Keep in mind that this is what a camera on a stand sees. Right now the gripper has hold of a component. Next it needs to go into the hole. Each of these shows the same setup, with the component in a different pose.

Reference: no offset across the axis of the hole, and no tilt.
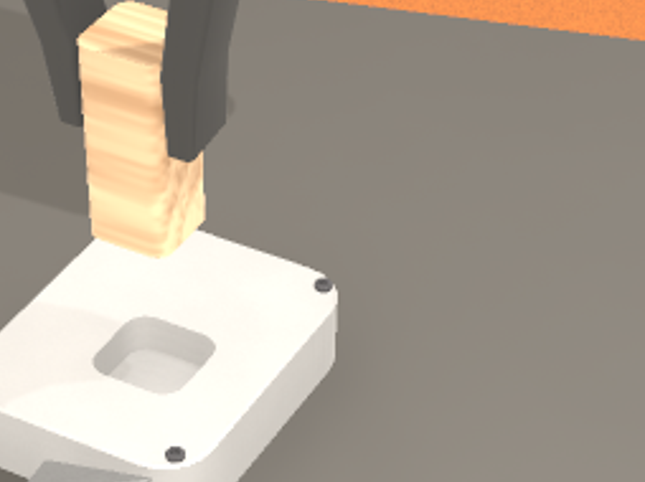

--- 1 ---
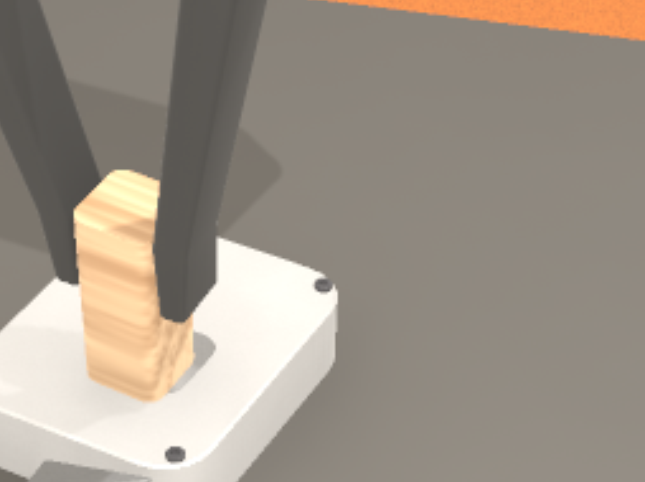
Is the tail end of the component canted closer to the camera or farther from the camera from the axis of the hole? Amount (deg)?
Closer, 4°
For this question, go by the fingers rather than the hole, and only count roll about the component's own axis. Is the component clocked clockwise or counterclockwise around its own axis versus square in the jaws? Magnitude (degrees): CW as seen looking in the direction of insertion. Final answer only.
0°
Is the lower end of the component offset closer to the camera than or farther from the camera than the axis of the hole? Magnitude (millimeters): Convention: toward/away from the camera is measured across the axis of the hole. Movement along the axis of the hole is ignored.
Closer, 4.8 mm
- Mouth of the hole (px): (154, 354)

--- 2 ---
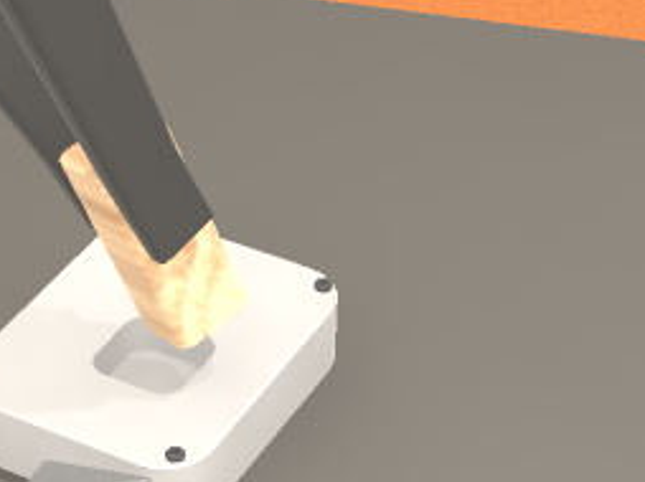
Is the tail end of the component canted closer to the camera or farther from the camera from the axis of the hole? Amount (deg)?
Farther, 3°
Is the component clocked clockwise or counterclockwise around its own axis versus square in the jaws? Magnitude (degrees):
Clockwise, 2°
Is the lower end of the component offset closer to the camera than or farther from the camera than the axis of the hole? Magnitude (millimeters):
Closer, 5.7 mm
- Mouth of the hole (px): (154, 354)

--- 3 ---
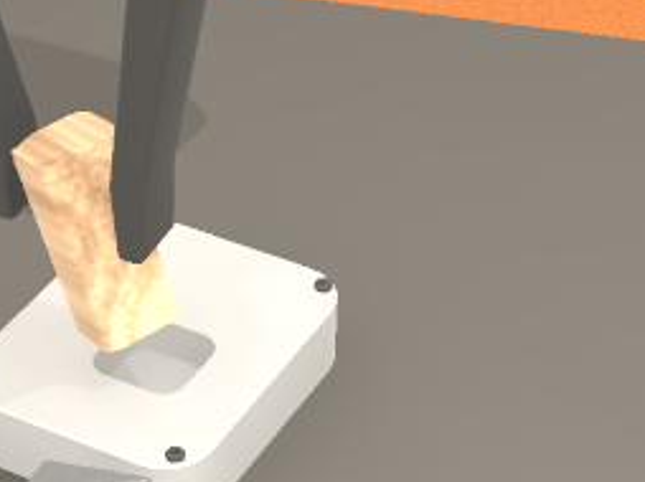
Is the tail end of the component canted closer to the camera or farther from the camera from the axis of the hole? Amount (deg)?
Farther, 10°
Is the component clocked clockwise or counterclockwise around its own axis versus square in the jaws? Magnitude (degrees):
Clockwise, 30°
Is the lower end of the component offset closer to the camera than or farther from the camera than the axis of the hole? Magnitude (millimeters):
Closer, 1.1 mm
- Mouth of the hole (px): (154, 354)

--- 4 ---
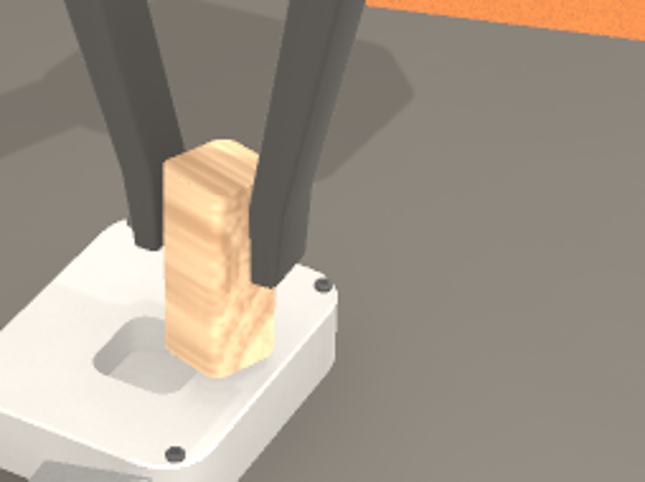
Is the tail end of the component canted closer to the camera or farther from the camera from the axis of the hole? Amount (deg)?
Farther, 5°
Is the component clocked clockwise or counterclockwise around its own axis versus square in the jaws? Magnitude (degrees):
Clockwise, 19°
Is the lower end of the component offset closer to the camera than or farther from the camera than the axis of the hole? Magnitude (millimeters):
Closer, 2.6 mm
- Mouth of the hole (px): (154, 354)

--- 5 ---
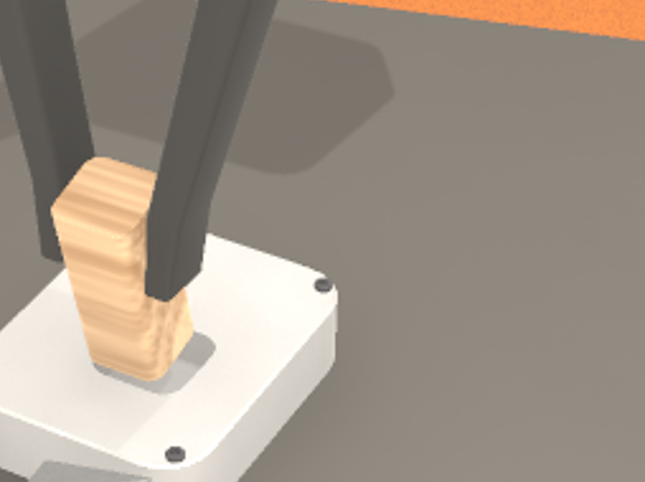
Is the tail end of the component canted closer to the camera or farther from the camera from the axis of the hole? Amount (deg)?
Closer, 9°
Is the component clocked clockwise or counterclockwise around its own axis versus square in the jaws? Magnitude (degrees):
0°
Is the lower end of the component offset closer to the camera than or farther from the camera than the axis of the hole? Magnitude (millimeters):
Farther, 1.6 mm
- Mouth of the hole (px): (154, 354)
